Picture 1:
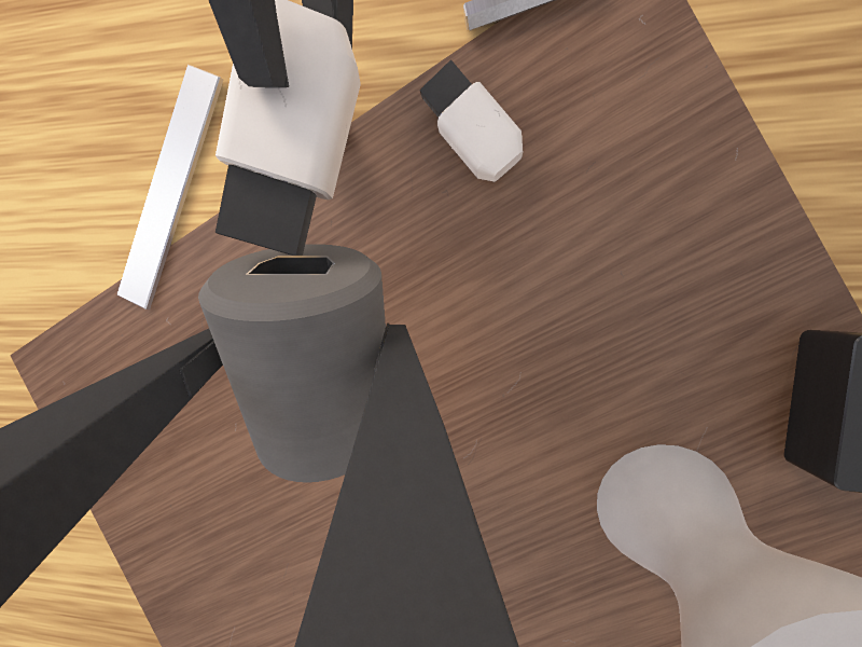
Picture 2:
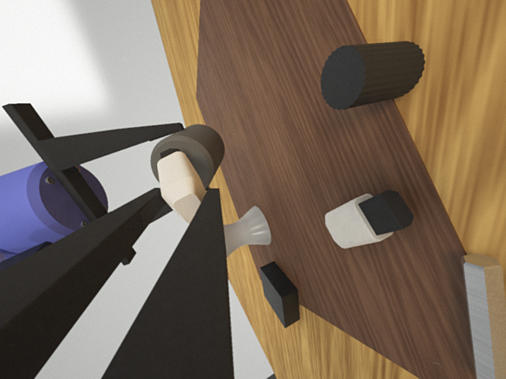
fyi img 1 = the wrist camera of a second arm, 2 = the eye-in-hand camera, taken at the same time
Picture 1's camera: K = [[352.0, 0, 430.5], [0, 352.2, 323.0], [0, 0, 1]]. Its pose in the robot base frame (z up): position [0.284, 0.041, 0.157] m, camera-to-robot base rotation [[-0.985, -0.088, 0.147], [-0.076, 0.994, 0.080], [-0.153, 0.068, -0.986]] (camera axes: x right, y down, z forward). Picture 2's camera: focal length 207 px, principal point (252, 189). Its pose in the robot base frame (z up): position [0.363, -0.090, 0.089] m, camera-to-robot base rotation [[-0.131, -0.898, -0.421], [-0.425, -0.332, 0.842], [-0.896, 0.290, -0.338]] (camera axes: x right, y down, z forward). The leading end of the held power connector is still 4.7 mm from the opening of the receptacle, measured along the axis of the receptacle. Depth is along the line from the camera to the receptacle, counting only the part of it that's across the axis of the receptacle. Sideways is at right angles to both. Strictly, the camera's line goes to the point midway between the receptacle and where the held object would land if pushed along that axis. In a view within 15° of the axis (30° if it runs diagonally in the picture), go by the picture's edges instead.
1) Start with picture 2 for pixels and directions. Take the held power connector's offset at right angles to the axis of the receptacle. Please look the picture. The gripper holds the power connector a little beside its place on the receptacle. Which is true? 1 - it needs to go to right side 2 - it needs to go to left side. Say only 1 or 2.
1
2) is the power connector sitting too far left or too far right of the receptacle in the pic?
too far left
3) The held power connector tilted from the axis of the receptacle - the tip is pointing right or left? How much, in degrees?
25 deg left
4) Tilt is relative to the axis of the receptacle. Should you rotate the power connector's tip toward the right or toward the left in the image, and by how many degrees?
Toward the right, 25°
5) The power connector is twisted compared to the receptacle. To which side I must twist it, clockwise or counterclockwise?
Clockwise
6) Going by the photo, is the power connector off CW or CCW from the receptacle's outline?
It's off 3° CCW.
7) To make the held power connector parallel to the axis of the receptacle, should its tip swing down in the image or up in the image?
down
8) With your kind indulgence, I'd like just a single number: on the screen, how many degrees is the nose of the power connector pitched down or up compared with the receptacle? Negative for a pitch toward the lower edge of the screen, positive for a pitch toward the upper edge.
+10°
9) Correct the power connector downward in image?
Yes
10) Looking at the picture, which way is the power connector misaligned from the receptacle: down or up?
Up
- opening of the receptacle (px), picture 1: (295, 265)
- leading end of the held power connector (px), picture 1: (264, 245)
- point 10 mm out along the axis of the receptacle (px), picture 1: (286, 221)
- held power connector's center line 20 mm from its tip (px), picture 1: (284, 154)
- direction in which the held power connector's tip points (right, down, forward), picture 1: [-0.29, 0.95, 0.15]
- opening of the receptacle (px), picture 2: (183, 167)
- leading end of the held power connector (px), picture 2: (176, 160)
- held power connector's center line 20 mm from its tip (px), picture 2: (181, 177)
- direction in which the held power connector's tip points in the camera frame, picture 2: [-0.41, -0.53, 0.74]
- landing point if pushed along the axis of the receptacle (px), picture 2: (179, 158)
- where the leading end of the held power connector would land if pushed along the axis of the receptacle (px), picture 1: (269, 265)
